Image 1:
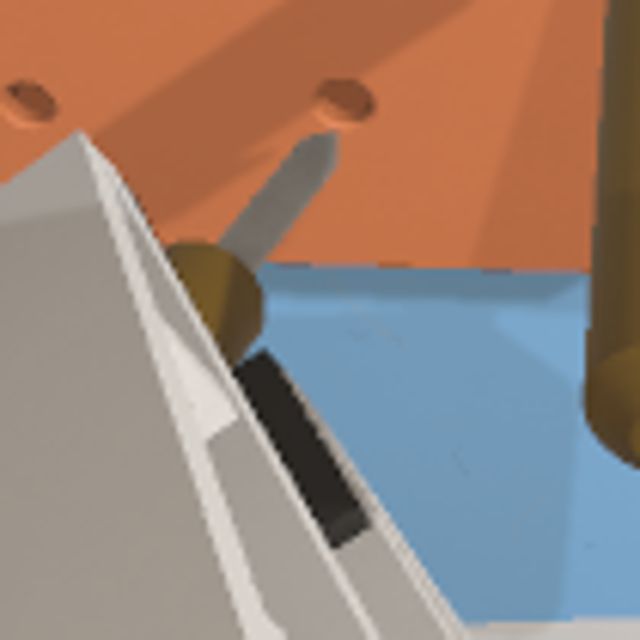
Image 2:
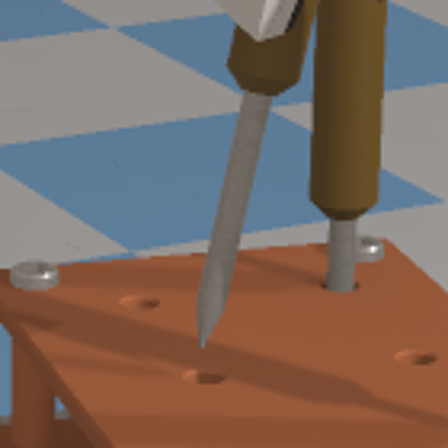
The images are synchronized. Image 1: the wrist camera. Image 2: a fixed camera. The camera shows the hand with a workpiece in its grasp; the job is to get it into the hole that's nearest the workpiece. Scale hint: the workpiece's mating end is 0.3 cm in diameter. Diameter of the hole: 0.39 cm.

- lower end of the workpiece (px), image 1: [334, 133]
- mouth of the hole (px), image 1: [343, 104]
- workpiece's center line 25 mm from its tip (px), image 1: [224, 272]
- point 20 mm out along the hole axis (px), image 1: [306, 274]
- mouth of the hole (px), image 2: [204, 376]
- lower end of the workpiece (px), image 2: [200, 347]
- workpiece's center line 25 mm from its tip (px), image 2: [253, 113]
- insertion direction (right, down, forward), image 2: [-0.01, 0.94, 0.34]
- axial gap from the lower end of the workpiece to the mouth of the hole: 3 mm
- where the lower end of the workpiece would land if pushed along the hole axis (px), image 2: [200, 376]
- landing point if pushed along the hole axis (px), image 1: [340, 109]
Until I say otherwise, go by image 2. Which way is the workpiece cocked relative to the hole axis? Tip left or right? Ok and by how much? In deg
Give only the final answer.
left, 11°
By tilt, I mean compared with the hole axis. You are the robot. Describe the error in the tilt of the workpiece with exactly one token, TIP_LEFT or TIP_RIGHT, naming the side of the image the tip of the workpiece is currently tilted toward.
TIP_LEFT
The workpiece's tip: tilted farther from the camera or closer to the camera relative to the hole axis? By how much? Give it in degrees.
closer, 11°
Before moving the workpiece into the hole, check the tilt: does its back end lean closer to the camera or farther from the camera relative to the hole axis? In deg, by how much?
farther, 11°
